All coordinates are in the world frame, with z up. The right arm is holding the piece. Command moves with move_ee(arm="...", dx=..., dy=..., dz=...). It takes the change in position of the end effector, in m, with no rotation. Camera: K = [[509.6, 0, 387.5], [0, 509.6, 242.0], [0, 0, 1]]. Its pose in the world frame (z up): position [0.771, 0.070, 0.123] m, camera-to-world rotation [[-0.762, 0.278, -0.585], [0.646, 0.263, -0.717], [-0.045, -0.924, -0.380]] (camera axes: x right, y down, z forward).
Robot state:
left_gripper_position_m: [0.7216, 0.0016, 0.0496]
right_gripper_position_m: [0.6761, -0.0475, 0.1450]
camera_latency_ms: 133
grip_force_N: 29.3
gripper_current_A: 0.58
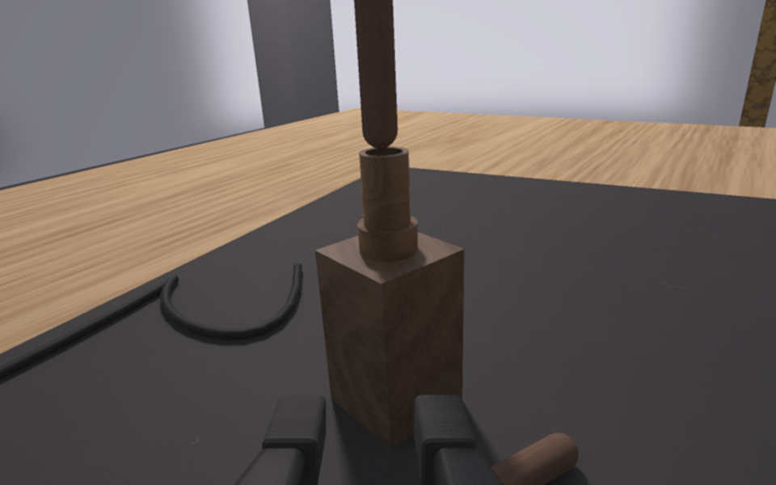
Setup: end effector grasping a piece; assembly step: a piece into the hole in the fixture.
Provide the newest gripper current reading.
0.58 A
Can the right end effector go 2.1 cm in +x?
move_ee(arm="right", dx=0.0210, dy=0.0000, dz=0.0000)
